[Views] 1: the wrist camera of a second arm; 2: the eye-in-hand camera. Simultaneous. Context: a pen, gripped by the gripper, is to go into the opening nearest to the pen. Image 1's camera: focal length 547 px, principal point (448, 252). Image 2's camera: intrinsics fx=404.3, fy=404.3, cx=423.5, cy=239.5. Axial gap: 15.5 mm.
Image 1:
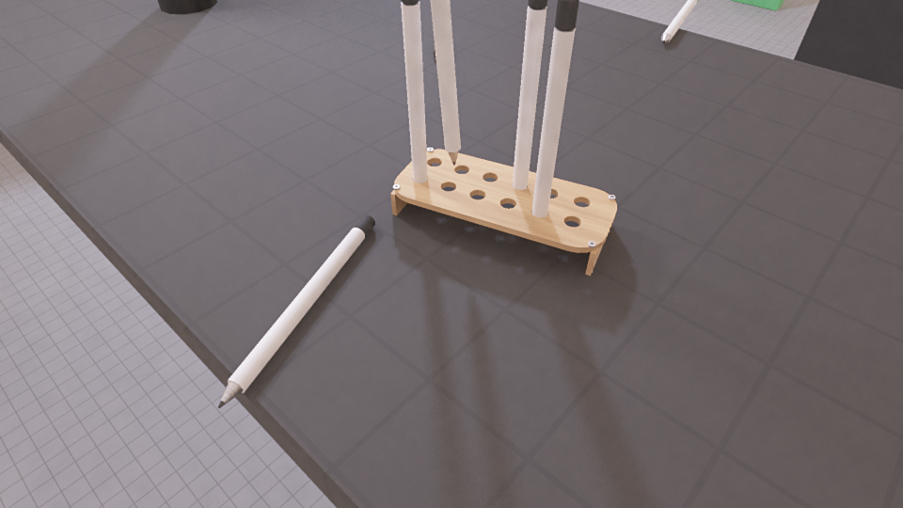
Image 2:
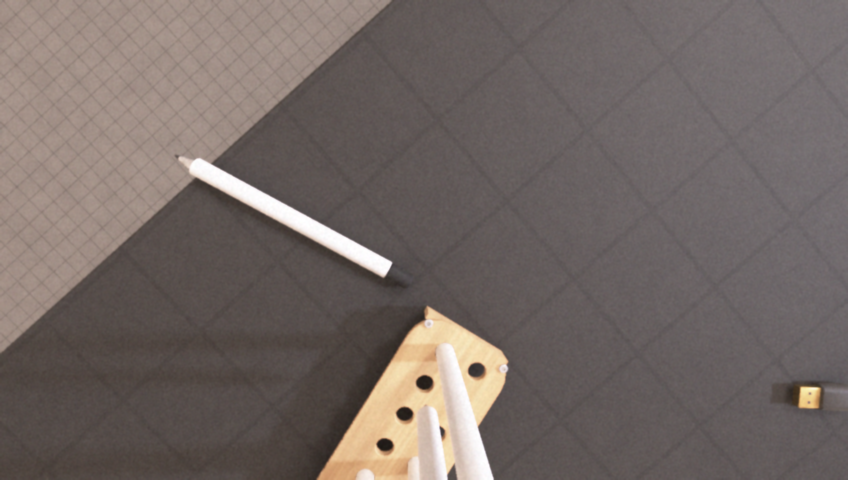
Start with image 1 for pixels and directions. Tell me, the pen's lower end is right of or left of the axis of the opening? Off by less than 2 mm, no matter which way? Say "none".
Right
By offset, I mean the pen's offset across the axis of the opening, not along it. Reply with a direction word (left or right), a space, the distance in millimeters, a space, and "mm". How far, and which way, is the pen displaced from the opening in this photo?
right 4 mm
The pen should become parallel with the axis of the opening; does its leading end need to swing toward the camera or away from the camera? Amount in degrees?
Toward, 0.2 degrees
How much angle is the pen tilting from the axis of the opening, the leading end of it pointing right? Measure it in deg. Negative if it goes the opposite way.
+3.9
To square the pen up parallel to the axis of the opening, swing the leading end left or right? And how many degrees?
Left, 3.9 degrees
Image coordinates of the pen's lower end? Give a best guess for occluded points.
(454, 165)
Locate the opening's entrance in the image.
(448, 186)
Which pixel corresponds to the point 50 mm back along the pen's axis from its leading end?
(447, 87)
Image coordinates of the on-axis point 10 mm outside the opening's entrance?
(448, 173)
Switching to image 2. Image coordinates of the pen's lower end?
(425, 405)
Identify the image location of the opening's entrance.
(424, 384)
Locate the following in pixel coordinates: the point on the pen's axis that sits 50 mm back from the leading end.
(431, 462)
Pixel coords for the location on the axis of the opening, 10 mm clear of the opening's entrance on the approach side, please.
(425, 392)
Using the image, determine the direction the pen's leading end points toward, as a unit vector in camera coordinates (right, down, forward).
[-0.04, 0.00, 1.00]
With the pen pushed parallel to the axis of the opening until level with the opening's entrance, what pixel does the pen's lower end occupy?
(424, 391)
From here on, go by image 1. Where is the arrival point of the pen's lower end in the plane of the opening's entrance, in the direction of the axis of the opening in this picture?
(454, 185)
